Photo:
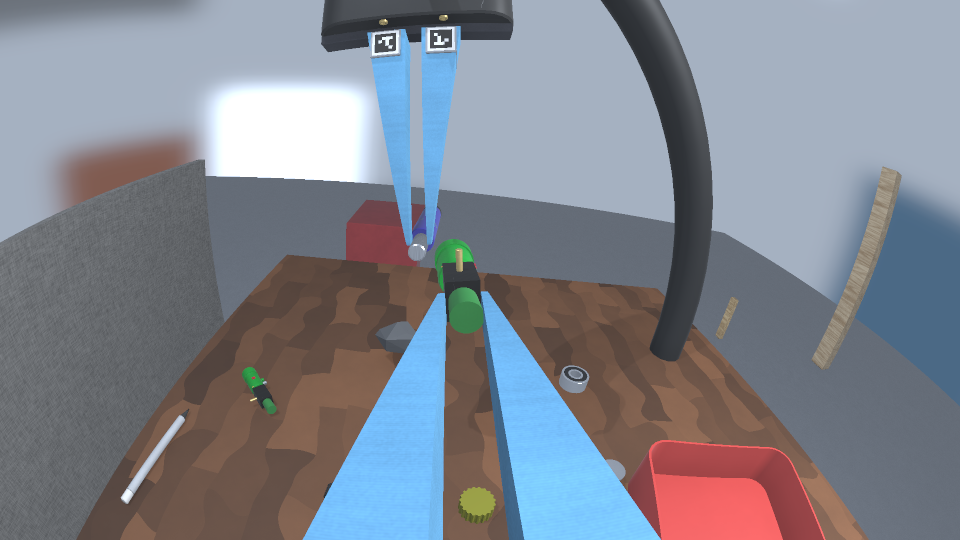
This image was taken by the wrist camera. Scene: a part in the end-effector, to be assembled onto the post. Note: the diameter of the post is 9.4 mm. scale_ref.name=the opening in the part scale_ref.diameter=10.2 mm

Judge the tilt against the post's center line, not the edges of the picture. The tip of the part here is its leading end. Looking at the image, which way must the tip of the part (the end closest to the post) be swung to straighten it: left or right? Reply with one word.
right

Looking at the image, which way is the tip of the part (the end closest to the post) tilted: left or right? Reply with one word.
left

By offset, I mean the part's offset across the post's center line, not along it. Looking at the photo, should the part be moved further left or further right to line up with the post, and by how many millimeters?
Further left, 18.9 mm
